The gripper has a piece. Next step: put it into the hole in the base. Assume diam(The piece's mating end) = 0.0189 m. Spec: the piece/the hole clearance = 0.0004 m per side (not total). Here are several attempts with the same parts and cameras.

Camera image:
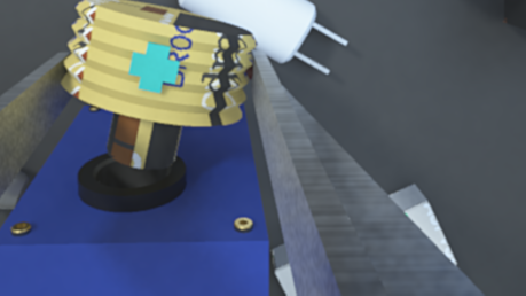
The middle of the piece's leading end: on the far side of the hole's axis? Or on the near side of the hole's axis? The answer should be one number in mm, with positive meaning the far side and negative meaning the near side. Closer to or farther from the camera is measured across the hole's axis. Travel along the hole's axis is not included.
-2.3
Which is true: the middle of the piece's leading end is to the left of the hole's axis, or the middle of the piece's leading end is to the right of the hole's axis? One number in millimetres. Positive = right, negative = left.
2.2
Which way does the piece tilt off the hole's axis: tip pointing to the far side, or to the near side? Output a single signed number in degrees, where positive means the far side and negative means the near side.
-3.2
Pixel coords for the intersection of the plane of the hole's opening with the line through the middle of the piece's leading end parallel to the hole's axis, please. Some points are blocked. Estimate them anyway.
(140, 172)
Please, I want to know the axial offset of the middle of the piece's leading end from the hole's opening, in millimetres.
4.9 mm

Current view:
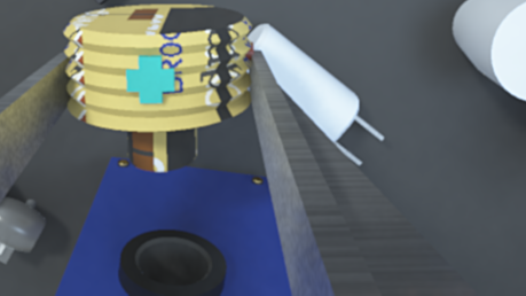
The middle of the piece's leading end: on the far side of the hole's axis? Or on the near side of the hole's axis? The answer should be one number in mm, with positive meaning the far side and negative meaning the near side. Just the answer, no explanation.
3.7
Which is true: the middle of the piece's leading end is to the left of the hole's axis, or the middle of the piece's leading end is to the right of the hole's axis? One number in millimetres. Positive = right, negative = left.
-7.0
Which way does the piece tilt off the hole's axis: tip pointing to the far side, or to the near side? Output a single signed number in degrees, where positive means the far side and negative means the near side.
-0.6
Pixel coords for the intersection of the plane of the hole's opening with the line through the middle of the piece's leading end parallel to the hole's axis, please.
(150, 248)
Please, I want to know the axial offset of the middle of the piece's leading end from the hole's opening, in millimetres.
27.9 mm

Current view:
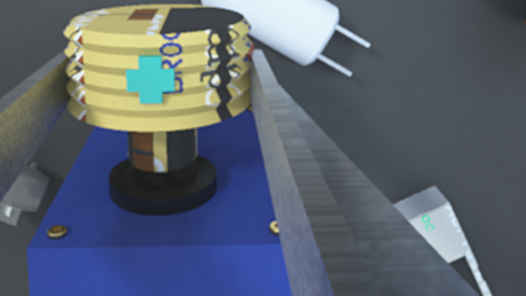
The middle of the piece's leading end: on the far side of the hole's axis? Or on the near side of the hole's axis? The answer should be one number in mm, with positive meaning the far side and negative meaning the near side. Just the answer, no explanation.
0.0
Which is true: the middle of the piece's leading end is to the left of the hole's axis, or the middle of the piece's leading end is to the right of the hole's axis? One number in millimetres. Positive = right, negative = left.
0.0
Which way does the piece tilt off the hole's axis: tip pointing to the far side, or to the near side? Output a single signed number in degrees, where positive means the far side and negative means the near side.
0.0
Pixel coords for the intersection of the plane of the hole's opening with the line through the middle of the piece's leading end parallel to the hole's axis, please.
(163, 172)
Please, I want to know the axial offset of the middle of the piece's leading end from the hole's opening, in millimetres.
4.5 mm

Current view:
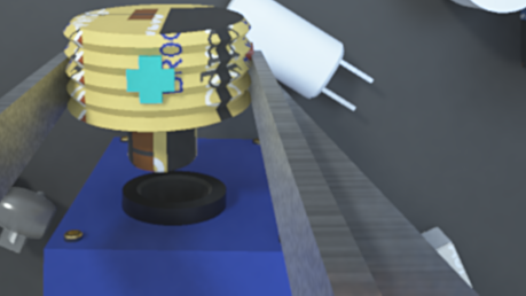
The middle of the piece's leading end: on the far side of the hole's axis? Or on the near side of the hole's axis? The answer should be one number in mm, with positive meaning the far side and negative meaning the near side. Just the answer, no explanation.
-4.9
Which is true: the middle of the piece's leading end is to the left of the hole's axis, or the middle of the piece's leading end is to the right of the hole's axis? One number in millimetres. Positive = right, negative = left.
-3.5
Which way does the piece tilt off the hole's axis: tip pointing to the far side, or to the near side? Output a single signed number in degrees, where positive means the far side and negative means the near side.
6.5
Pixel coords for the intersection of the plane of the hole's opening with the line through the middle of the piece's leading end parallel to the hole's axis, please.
(162, 194)
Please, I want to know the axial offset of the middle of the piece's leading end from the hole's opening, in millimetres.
10.4 mm

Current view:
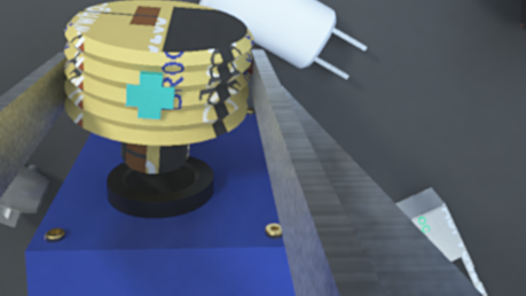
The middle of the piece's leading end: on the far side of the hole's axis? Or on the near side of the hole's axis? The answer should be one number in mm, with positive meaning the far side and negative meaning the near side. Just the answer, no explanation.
1.5
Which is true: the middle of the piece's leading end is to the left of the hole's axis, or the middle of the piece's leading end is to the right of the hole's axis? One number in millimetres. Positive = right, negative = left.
-1.5
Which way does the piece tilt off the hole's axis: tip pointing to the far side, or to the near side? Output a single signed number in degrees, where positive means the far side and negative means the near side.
6.8
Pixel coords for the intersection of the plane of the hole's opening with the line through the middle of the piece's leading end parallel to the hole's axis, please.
(155, 173)
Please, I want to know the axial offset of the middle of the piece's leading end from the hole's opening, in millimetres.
5.2 mm
